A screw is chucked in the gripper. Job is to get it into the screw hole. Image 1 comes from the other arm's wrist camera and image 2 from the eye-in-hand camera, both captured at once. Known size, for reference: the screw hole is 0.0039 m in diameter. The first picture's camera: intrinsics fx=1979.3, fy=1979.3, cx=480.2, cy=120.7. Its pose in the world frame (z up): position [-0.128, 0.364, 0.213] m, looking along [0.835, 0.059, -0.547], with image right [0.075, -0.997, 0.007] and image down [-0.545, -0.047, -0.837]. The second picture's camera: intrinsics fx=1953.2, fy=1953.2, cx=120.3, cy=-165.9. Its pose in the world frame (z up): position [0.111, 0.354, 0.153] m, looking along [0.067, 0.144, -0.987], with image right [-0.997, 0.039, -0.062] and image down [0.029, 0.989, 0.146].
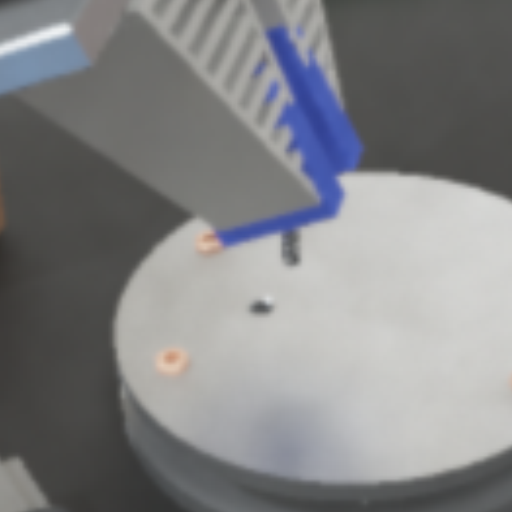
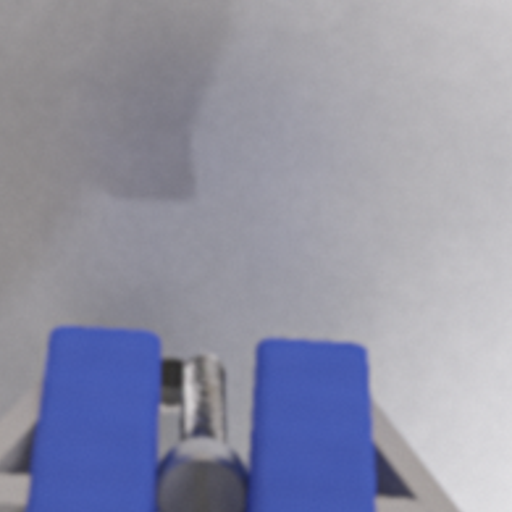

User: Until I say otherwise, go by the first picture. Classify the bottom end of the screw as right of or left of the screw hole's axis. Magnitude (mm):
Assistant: Right, 5.3 mm
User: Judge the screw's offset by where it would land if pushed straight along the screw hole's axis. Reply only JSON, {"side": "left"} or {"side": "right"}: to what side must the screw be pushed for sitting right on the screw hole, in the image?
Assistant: {"side": "left"}
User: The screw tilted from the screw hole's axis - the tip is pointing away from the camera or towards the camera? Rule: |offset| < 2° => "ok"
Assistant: ok
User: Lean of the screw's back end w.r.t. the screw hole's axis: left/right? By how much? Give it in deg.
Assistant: 0°
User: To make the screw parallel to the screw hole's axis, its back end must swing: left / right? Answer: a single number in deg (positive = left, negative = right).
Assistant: 0
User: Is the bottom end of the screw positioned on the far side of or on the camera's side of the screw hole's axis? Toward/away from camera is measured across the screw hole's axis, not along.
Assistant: Camera's side
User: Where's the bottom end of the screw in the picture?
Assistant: [292, 261]
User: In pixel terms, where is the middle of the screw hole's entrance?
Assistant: [261, 306]
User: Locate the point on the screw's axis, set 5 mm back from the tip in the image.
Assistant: [290, 236]
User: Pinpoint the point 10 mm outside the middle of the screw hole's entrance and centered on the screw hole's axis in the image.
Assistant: [257, 256]
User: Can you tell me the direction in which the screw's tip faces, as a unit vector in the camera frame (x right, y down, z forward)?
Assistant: [0.00, 0.83, 0.56]
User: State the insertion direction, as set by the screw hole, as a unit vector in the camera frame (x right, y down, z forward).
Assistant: [-0.01, 0.84, 0.55]
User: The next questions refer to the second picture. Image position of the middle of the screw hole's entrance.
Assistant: [170, 384]
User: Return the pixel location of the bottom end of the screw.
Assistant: [204, 373]
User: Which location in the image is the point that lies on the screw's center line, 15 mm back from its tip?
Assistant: [202, 476]
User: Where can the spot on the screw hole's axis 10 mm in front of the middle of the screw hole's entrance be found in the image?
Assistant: [164, 444]
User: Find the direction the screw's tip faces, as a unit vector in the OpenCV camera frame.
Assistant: [0.05, -0.15, 0.99]
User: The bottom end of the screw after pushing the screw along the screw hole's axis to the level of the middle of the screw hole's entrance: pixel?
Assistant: [207, 307]
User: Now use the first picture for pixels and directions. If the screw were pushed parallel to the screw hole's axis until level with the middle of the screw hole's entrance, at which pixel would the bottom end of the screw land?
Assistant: [295, 320]
